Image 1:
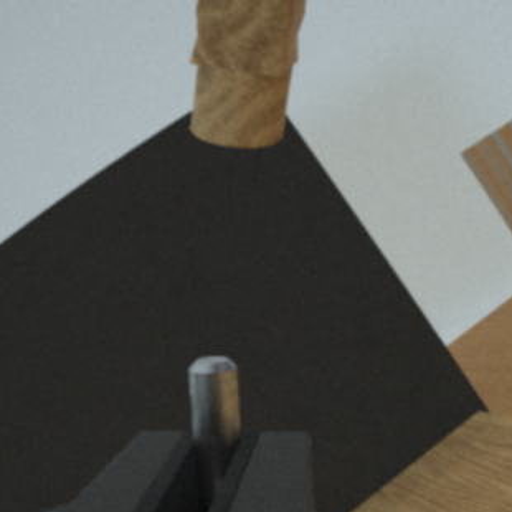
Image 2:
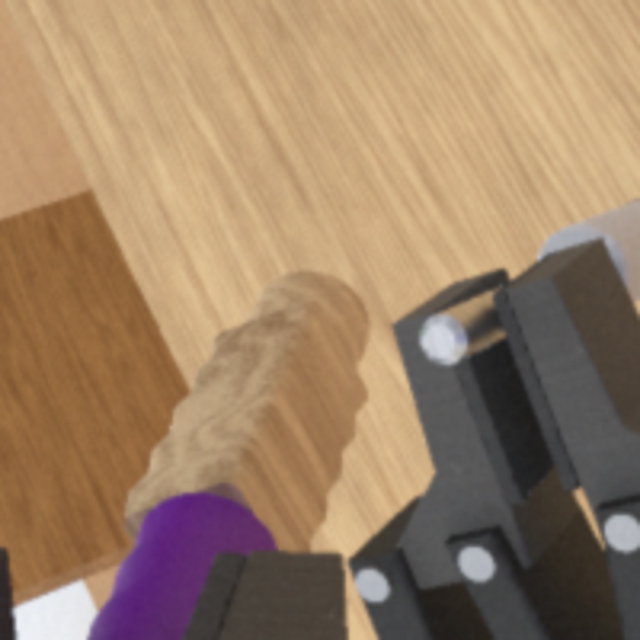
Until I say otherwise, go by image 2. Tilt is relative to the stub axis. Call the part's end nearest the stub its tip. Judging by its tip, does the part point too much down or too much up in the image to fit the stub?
up

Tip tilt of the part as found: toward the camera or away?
As found, the tip is tilted 10.0° away from the camera.

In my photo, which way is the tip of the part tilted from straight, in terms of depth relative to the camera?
Away from the camera

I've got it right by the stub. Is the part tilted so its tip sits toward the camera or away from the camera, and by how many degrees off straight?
Tip away from the camera, 10.0°

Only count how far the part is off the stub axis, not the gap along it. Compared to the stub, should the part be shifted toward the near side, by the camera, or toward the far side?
Toward the far side, 2.8 mm.

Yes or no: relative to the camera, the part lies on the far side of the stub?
No

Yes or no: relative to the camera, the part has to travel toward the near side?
No

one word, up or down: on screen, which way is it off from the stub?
up

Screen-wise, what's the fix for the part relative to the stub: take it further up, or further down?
Take it further down on the screen.
